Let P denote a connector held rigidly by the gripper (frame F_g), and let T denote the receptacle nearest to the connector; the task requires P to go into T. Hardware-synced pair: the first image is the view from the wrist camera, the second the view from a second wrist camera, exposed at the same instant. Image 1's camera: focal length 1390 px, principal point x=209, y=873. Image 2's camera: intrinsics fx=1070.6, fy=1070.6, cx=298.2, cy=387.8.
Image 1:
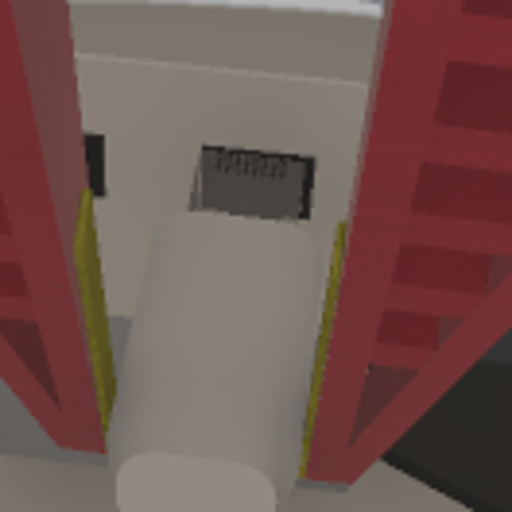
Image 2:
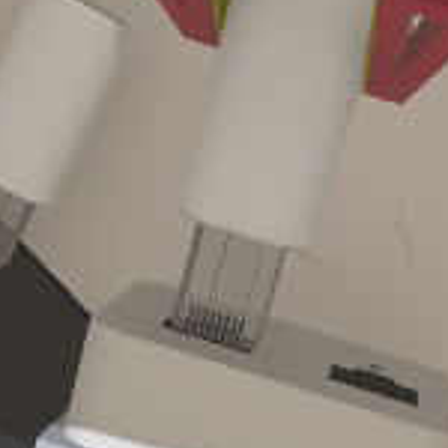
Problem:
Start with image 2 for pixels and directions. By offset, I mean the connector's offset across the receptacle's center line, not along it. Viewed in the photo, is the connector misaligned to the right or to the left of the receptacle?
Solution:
Right
